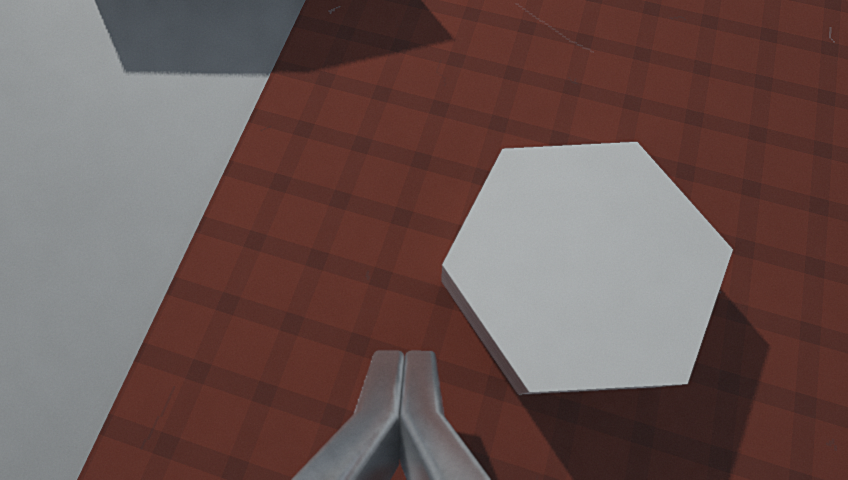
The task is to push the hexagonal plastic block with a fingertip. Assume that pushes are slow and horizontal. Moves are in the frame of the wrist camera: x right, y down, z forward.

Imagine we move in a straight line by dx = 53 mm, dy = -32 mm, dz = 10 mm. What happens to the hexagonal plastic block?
It slides along with almost no turn.
